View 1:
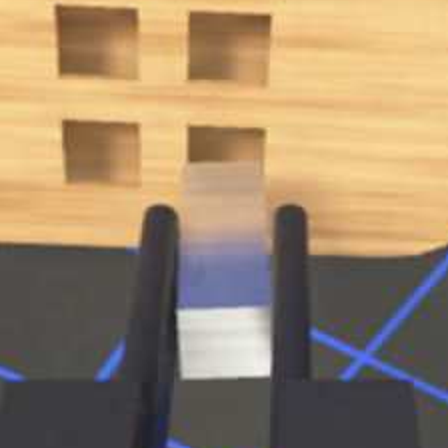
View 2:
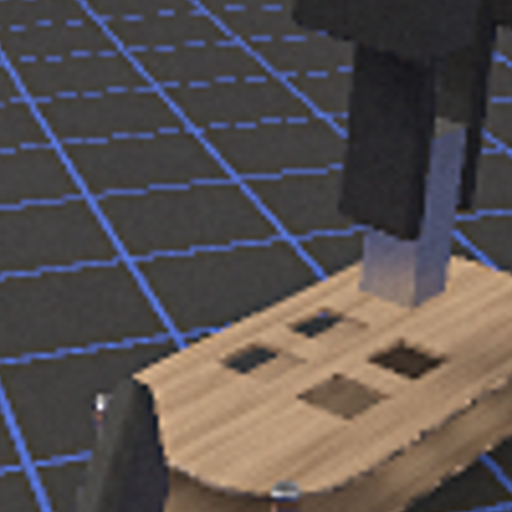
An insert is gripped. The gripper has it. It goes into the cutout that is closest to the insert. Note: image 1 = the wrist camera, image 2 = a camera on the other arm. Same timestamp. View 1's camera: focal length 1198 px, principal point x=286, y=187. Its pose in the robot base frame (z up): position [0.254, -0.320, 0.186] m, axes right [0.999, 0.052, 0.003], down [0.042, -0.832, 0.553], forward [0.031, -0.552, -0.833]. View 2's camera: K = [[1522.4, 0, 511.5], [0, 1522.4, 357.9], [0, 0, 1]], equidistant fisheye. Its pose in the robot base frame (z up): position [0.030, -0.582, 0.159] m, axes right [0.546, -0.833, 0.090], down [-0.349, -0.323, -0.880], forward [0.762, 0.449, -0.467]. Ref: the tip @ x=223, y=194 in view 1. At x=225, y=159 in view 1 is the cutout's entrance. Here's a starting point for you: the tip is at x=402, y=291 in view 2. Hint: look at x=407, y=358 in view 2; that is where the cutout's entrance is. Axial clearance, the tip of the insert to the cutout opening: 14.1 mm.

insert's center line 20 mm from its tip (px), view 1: x=224, y=274
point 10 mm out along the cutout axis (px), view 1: x=223, y=192
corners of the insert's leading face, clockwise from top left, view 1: x=181, y=163, x=262, y=160, x=262, y=224, x=185, y=227
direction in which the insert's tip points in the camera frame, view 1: [-0.05, -0.57, 0.82]
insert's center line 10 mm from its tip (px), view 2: x=407, y=244
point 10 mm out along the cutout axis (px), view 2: x=410, y=313
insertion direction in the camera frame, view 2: [-0.09, 0.88, 0.47]
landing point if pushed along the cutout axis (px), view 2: x=398, y=354
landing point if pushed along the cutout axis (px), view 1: x=226, y=147
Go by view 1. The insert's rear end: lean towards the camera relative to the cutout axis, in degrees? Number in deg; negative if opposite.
-1
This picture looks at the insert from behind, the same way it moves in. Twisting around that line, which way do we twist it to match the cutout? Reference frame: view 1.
Clockwise.
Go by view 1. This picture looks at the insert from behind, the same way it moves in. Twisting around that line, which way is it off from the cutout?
Counterclockwise.
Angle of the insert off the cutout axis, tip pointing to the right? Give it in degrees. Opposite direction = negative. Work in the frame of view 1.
-3
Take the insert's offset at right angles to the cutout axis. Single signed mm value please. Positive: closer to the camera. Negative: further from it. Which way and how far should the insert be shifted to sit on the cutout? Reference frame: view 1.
-2.4
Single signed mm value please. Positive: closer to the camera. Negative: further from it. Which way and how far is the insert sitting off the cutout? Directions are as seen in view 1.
2.4
